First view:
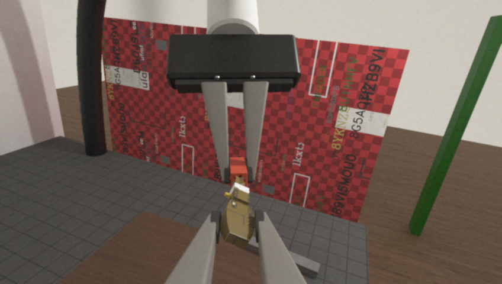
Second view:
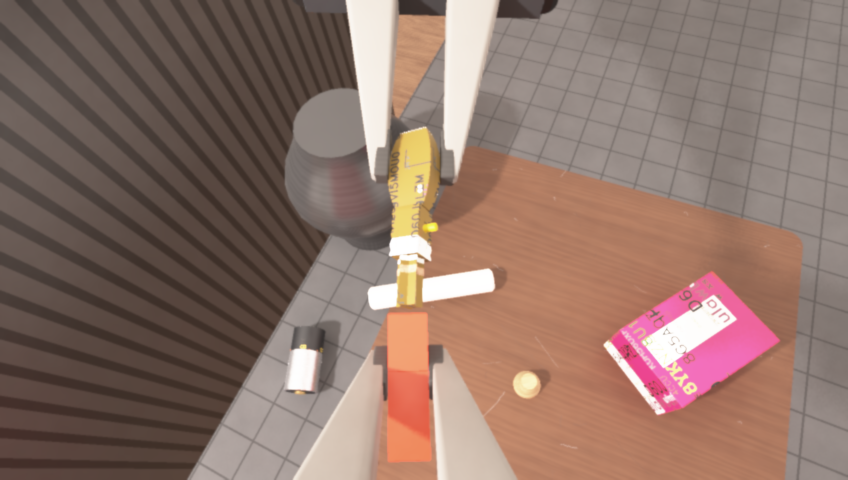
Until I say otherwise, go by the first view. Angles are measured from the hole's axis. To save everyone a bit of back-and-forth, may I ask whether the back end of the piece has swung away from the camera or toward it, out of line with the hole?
Away

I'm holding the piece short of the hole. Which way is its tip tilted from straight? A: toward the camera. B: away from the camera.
A

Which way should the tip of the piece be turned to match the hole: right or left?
Left

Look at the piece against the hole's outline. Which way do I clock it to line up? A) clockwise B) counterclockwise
B
